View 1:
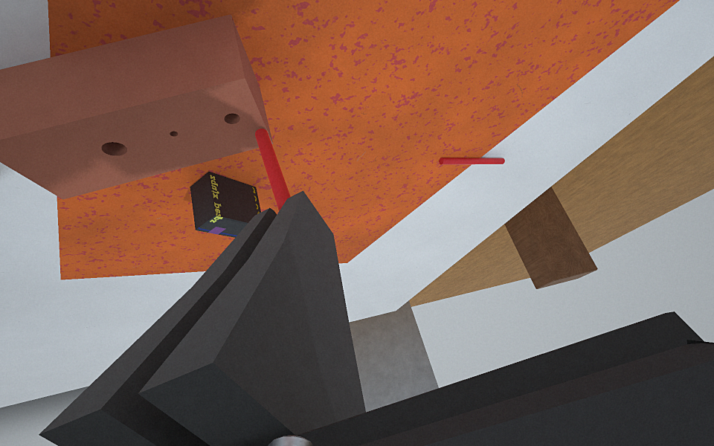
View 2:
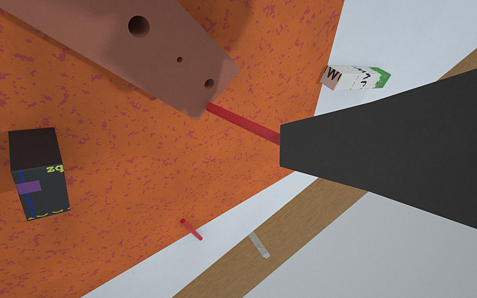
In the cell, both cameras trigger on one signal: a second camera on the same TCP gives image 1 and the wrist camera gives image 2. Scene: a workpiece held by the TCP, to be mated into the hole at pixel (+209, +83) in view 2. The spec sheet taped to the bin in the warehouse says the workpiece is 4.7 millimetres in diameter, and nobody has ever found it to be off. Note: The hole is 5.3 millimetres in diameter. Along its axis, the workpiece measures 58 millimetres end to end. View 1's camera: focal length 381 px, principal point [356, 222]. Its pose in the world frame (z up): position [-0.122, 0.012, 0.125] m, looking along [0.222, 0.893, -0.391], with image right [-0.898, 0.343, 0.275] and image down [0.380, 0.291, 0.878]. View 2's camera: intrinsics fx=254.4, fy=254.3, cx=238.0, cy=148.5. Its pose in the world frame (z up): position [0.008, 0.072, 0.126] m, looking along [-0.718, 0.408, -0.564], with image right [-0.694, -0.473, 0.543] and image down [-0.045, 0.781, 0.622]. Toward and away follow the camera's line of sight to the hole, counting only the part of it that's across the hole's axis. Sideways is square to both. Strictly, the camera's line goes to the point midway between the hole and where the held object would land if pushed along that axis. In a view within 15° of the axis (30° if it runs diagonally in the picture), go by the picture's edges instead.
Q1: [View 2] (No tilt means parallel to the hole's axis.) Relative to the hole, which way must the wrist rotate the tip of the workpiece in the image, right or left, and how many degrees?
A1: Right, 17 degrees
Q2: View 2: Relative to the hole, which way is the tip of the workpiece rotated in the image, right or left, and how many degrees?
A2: Left, 17 degrees
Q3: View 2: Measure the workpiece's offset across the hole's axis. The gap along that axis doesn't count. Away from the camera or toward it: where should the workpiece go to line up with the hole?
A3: Toward it
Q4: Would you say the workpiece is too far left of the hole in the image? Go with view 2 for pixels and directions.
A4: Yes
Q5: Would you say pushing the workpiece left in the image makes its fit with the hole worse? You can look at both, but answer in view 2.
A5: Yes
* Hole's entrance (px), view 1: [232, 118]
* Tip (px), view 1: [261, 134]
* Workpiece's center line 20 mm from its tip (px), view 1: [272, 167]
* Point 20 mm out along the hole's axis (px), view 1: [241, 166]
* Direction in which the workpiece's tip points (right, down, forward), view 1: [-0.34, -0.70, 0.63]
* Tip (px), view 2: [209, 106]
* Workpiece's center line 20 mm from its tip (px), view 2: [239, 121]
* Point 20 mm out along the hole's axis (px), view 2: [231, 105]
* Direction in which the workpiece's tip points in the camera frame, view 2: [-0.76, -0.41, 0.50]
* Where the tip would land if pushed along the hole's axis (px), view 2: [207, 104]
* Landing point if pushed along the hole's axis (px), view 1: [260, 129]
